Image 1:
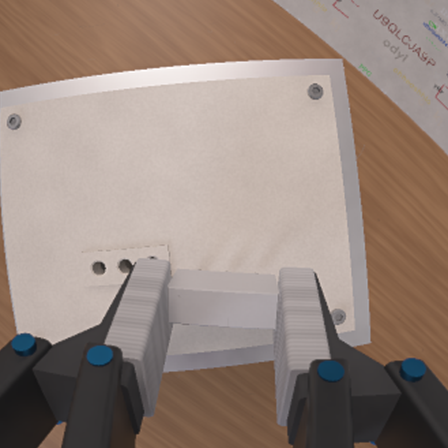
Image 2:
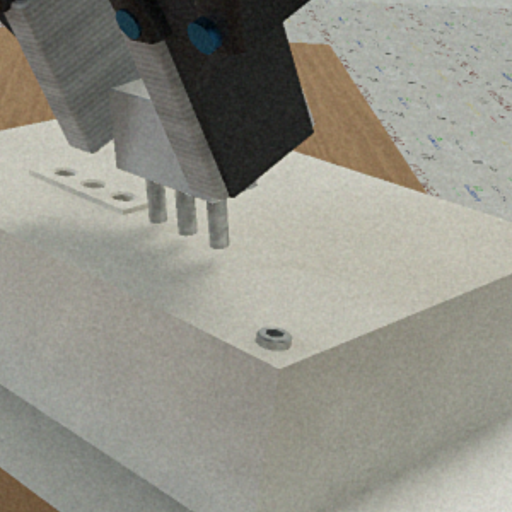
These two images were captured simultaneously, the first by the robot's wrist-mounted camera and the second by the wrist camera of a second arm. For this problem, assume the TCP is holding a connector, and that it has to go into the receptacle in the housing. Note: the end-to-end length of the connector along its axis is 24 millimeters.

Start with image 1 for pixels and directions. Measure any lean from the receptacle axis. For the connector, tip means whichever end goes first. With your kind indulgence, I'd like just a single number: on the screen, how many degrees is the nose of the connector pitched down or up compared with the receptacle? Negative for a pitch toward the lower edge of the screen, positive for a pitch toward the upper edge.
+9°
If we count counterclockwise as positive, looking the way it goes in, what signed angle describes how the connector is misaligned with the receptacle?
-9°
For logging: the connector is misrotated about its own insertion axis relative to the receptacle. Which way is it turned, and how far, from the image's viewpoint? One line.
clockwise 9 degrees
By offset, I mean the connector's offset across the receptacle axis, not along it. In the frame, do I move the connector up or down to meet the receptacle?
up
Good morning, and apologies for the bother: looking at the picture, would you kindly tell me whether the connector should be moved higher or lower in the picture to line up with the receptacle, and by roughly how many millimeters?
Higher, by 2.5 mm
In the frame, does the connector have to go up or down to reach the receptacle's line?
It has to go up in the frame.
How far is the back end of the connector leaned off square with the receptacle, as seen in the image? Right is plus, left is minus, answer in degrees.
-5°
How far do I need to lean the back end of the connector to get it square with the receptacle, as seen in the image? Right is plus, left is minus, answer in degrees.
5°
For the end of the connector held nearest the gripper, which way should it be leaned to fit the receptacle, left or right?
right
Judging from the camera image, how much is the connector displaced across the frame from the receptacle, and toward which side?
29.0 mm toward the right
